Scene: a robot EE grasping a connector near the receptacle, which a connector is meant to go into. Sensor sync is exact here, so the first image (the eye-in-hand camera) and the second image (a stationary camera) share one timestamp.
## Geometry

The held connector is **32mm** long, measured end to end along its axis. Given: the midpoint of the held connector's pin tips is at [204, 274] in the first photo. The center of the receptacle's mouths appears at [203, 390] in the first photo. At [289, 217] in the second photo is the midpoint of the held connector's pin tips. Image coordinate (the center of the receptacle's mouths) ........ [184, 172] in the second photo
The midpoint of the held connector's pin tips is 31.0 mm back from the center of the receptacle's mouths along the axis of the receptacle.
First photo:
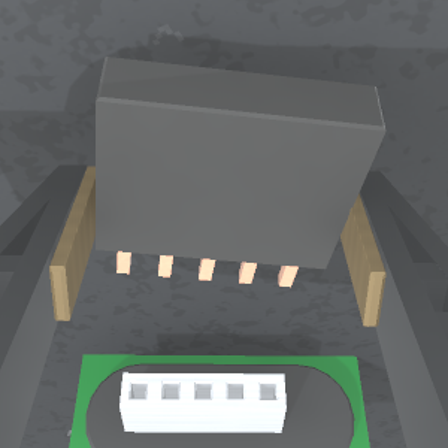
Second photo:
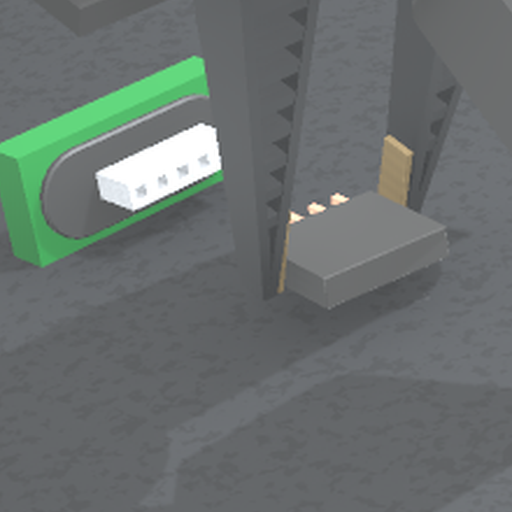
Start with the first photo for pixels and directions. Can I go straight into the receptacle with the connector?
Not yet. Swing the connector's rear end 7° left, pivoting on its leading end. Shift the connector 1.4 mm to the near side. Then push it straight in.
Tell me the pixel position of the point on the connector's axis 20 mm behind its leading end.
[226, 171]
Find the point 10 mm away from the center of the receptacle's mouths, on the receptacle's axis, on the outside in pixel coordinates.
[203, 361]
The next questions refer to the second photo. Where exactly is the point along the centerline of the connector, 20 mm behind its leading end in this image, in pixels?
[350, 248]
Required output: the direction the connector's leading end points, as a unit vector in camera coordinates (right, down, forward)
[-0.61, -0.33, 0.72]
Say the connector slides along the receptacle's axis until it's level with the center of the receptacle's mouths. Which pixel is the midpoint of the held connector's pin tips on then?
[184, 179]
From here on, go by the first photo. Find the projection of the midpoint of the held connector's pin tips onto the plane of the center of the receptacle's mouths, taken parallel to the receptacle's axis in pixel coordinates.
[205, 380]
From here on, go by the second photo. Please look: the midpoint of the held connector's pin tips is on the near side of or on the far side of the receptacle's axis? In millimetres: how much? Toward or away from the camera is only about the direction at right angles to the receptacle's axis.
0.7 mm to the far side
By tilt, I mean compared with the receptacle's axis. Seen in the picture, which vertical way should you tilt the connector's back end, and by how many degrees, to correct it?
Up, 4°
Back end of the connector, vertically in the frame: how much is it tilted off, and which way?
4°, down
